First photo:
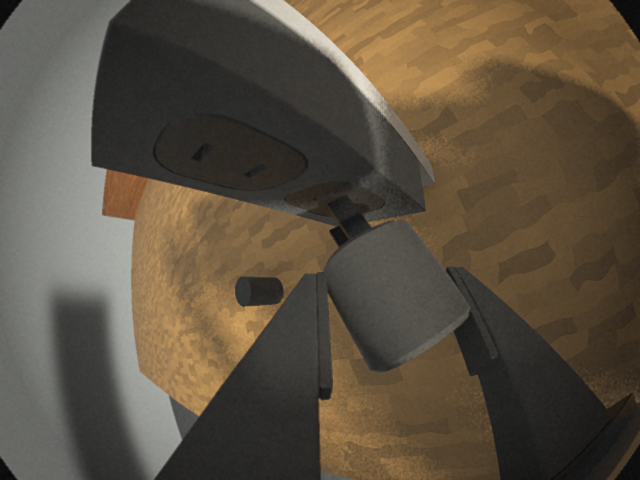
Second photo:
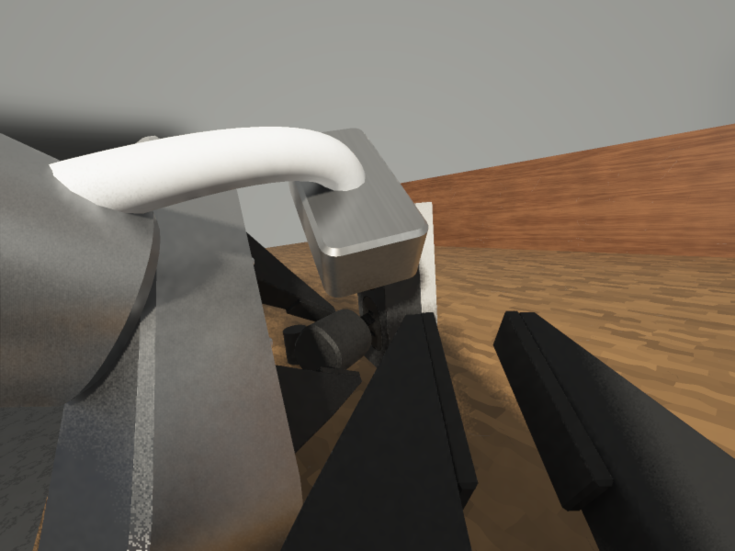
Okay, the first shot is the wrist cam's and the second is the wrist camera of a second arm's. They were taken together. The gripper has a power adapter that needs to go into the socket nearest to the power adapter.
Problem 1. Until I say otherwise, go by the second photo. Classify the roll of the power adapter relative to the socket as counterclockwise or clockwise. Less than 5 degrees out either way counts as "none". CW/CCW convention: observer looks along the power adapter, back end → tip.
Clockwise

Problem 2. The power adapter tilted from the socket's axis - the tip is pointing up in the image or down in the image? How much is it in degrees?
Up, 11 degrees

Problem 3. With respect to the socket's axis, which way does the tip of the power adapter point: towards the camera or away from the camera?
Away
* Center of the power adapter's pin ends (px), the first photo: (337, 214)
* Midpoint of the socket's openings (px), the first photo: (337, 202)
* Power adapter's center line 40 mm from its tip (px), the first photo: (415, 335)
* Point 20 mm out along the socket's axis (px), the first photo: (339, 270)
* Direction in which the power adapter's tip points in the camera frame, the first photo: [-0.43, -0.75, 0.50]
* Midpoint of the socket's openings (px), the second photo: (371, 323)
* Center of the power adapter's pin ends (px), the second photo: (365, 324)
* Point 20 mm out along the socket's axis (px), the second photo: (339, 331)
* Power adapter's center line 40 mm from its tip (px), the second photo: (319, 353)
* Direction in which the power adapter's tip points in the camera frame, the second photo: [0.54, -0.21, 0.82]
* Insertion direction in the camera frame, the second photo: [0.91, -0.17, 0.38]
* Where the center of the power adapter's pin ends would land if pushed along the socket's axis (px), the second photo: (371, 322)
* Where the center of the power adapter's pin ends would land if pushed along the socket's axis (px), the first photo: (336, 202)

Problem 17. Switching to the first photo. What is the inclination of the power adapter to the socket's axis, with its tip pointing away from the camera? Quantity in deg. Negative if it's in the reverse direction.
21

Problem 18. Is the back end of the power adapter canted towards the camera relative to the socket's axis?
Yes
